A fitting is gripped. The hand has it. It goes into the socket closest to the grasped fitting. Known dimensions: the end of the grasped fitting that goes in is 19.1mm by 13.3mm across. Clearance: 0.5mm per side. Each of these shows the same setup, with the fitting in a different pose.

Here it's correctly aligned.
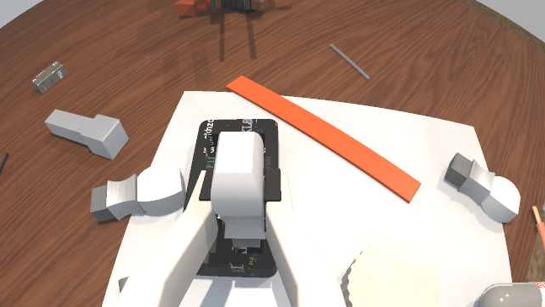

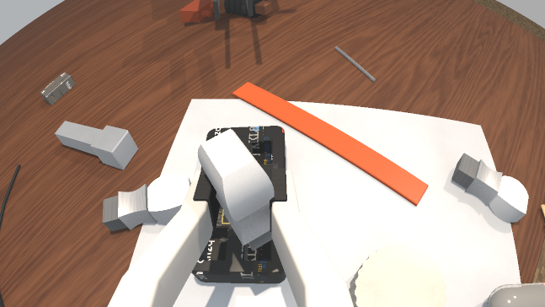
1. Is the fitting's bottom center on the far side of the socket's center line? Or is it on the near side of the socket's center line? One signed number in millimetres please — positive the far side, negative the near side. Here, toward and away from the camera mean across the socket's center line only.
2.2

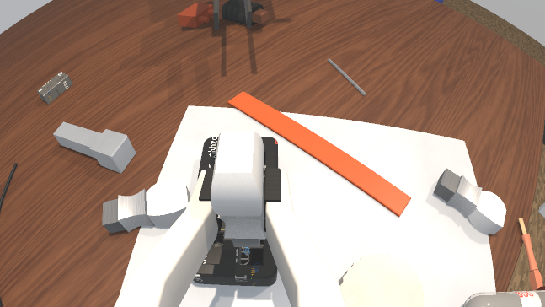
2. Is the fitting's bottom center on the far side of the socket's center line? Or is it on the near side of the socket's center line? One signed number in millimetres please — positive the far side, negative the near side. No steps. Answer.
0.3

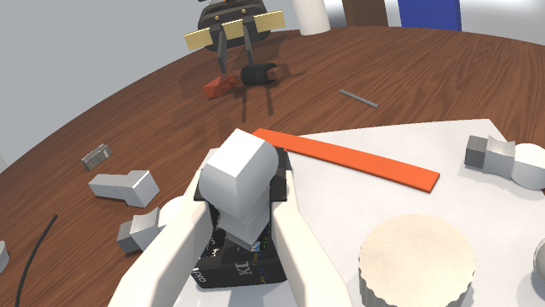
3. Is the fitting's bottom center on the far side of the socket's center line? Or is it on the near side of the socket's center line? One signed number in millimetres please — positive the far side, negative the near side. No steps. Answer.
0.7

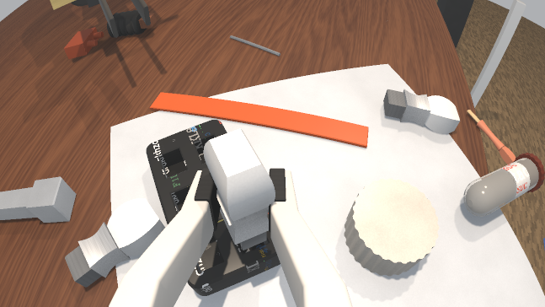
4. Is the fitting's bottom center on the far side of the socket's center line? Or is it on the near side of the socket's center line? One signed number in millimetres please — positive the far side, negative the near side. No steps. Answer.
-0.3

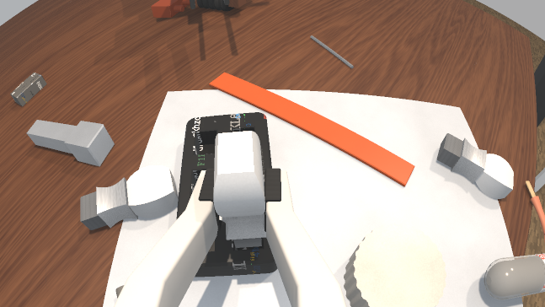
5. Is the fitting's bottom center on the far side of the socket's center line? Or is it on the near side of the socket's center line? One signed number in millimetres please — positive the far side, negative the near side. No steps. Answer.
-0.1

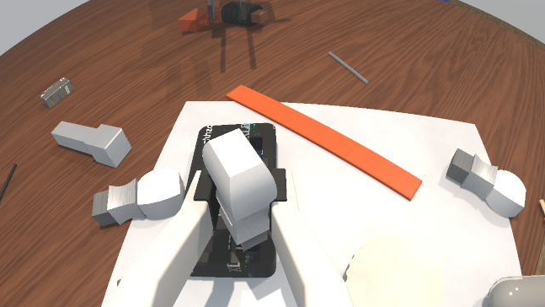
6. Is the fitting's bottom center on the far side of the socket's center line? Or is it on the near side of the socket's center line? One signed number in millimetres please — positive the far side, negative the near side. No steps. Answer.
-1.0

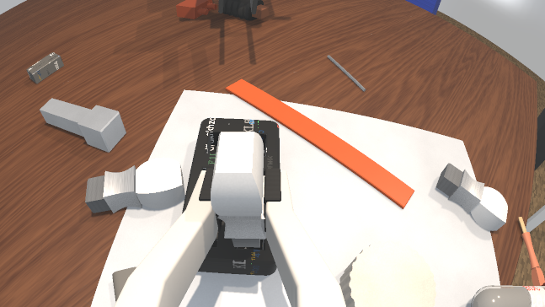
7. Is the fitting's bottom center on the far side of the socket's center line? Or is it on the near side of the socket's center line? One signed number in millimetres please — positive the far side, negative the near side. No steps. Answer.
-1.9
